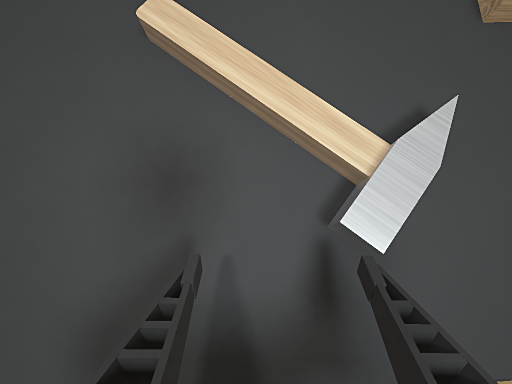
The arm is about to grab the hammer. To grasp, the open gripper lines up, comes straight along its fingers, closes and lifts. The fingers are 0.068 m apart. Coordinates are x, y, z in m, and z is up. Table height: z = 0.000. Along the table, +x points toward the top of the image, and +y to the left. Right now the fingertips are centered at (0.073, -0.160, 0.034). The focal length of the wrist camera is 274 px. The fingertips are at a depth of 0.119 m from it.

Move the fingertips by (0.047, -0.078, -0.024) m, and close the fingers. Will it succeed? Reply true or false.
false

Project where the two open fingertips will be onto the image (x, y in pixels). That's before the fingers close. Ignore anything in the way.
(354, 173) and (476, 174)

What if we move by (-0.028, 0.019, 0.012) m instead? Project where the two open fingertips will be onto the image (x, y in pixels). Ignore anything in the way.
(141, 342) and (326, 344)

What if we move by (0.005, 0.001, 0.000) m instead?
(199, 250) and (354, 252)

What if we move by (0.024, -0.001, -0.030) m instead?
(215, 216) and (336, 217)

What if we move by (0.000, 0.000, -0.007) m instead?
(204, 261) and (353, 263)

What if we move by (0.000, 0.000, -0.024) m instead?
(210, 260) and (341, 262)
